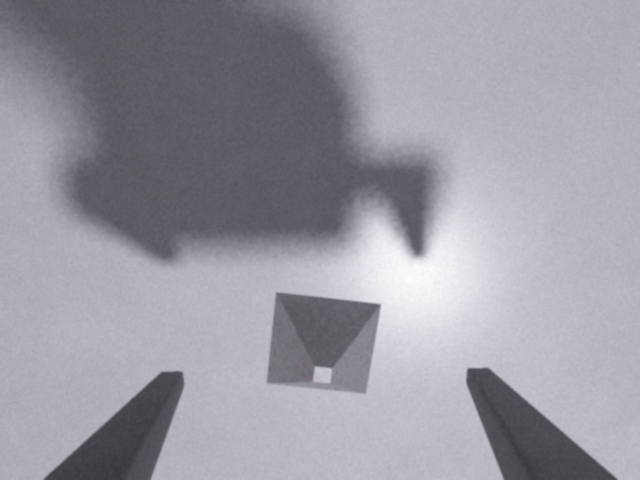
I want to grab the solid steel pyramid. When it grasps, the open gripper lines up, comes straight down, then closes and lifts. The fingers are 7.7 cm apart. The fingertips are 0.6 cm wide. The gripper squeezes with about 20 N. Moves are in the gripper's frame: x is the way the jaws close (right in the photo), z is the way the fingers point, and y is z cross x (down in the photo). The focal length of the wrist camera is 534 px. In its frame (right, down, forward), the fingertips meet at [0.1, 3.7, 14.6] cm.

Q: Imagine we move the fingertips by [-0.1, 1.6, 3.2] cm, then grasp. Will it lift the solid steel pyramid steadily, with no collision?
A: No.

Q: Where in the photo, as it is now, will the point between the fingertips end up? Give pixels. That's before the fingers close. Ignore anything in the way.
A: [321, 365]
